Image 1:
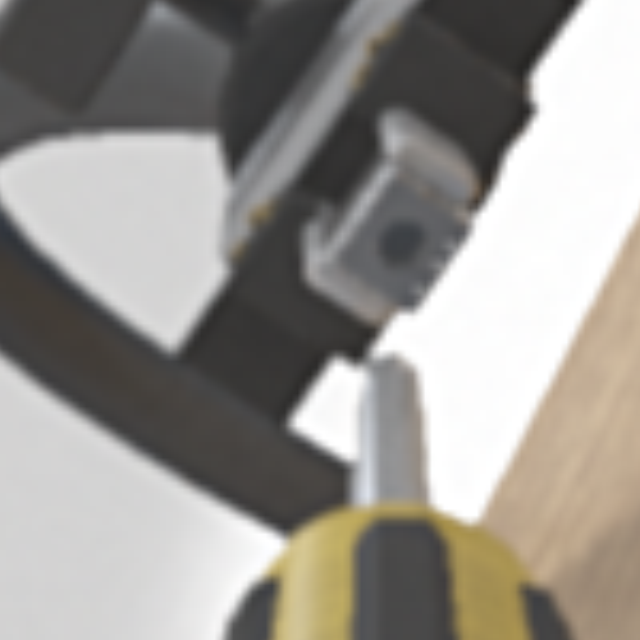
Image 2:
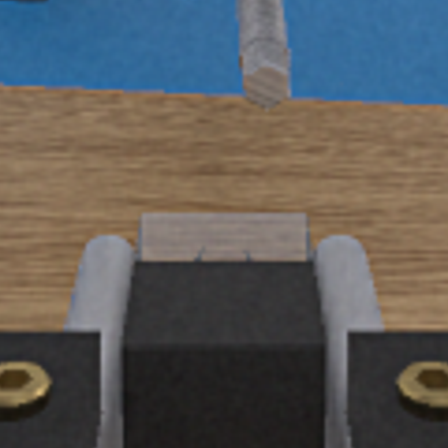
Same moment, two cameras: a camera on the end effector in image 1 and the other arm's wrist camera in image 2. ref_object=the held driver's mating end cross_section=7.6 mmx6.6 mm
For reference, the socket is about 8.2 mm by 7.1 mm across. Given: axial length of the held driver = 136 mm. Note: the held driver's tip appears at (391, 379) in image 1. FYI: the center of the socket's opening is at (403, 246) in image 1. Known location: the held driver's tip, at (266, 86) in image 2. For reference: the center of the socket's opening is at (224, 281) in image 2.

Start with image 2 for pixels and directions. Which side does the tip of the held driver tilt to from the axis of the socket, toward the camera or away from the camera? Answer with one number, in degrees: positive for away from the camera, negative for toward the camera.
3
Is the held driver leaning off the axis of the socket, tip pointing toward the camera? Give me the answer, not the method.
no
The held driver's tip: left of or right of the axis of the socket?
right
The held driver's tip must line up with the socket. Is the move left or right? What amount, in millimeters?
6.1 mm left
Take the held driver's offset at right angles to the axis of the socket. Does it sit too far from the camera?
No.
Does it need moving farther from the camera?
Yes.
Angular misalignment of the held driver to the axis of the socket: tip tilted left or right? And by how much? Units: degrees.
0°
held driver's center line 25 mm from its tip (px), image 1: (392, 437)
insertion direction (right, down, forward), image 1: [-0.05, -0.21, 0.98]
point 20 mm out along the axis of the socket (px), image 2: (224, 195)
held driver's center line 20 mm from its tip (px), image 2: (262, 38)
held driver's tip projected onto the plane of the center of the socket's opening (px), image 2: (286, 269)
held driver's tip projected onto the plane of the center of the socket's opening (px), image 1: (371, 276)
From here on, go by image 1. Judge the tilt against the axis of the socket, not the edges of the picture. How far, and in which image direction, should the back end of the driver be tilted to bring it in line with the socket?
3° to the right
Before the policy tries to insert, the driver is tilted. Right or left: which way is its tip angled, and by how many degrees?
Right, 3 degrees
